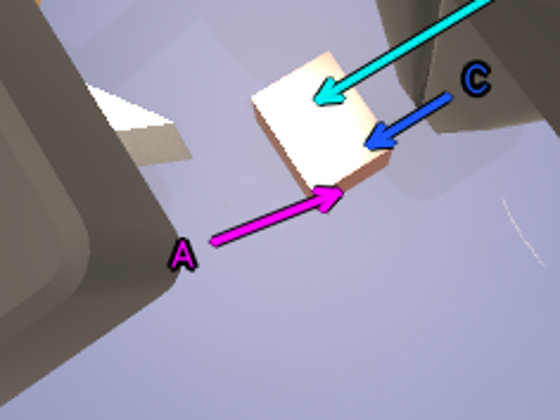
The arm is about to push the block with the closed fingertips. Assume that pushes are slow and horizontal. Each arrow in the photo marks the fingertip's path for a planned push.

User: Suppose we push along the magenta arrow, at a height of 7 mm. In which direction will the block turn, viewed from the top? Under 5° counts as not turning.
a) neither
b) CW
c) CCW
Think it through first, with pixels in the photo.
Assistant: The push goes from (214, 241) to (337, 192).
In the photo, it goes mostly right.
The center of mass is at (321, 132).
The push's line passes below the center of mass.
Pushing right, below the center of mass, turns it counterclockwise.
Answer: c
